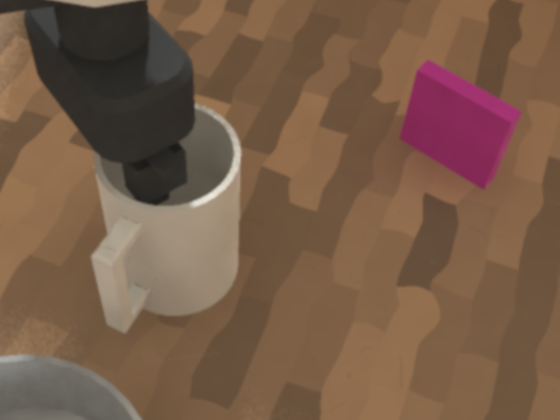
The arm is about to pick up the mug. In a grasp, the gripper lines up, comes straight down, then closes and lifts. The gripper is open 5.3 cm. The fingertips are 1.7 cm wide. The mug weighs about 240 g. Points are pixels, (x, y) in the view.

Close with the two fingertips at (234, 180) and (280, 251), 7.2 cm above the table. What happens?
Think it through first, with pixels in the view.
Way in: a finger hits the mug at (231, 143).
Answer: A finger hits the mug on the way in.
